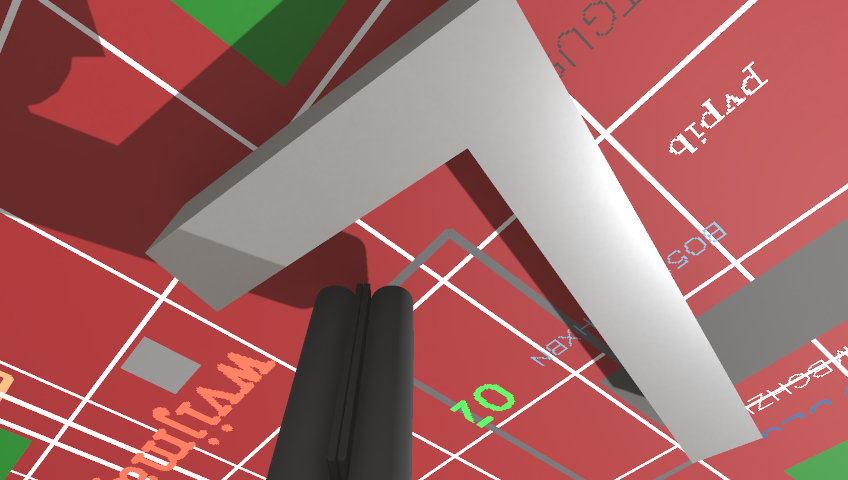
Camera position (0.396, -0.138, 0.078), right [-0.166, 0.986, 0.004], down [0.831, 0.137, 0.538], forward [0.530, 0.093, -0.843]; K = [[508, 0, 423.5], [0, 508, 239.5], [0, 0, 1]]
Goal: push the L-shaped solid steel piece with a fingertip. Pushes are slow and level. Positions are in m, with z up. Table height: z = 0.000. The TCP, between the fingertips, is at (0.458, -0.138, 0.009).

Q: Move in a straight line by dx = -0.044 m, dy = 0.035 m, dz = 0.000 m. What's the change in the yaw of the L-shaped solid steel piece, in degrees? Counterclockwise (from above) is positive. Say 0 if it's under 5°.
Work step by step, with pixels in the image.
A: The push goes from (366, 321) to (651, 113).
In the image, it goes mostly right.
The center of mass is at (519, 240). Projected to the push's height, it's at (520, 245).
The push's line passes above the center of mass.
Pushing right, above the center of mass, turns it clockwise.
Answer: -23
